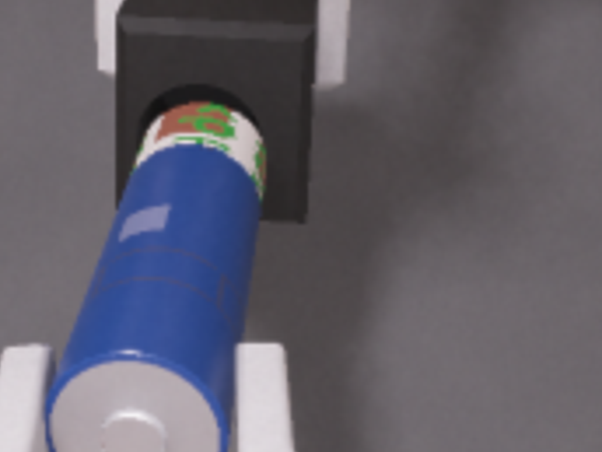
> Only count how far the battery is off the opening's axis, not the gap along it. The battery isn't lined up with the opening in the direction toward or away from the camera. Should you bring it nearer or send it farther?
Farther

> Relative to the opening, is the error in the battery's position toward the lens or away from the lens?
Toward the lens

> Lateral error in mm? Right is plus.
1.5 mm

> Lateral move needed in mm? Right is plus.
-1.5 mm

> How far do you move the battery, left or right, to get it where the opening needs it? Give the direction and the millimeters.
1.5 mm left
